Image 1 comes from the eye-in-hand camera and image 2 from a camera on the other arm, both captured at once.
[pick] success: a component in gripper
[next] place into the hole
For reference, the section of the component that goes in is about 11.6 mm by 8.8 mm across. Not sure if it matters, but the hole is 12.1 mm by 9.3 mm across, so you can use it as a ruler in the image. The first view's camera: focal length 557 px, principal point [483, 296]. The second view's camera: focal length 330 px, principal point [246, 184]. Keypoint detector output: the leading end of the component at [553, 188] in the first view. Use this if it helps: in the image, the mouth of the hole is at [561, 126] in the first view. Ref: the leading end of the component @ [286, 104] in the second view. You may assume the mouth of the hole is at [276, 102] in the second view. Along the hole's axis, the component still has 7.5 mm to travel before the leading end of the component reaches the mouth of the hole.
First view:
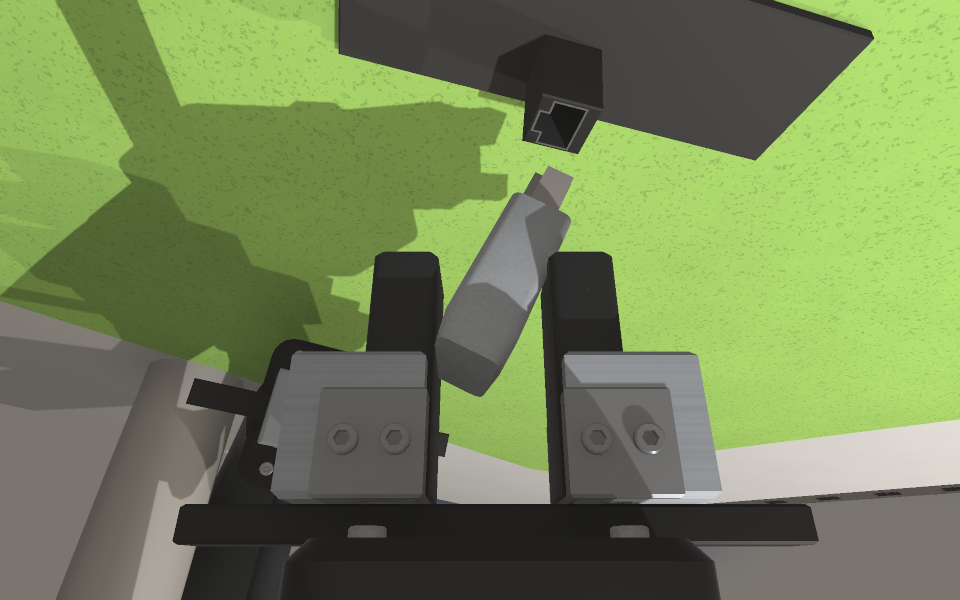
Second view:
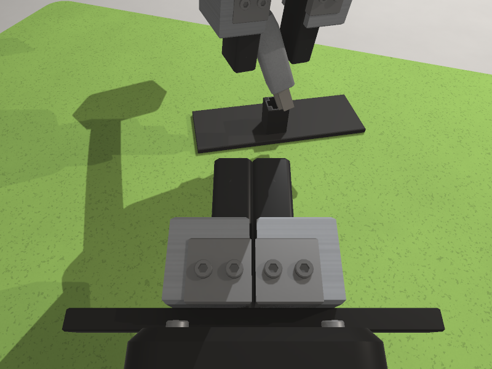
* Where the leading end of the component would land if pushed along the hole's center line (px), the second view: [285, 114]
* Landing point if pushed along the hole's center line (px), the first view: [554, 165]
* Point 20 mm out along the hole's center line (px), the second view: [278, 75]
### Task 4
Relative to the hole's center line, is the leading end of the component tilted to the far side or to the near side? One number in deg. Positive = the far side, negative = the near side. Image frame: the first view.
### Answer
+13
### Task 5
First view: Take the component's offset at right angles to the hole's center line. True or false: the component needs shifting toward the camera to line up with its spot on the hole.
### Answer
True
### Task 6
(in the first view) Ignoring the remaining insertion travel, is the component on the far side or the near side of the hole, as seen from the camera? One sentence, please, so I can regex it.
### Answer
It is on the far side.
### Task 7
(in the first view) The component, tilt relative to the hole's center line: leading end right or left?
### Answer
Right
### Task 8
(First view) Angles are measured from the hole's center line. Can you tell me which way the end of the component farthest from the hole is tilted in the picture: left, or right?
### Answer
Left
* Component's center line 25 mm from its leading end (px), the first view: [518, 257]
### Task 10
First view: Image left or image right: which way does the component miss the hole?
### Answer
Image left
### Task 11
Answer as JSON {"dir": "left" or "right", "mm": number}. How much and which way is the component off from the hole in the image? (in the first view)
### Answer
{"dir": "left", "mm": 1.3}
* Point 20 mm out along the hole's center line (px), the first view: [559, 195]
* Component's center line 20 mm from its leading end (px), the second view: [277, 76]
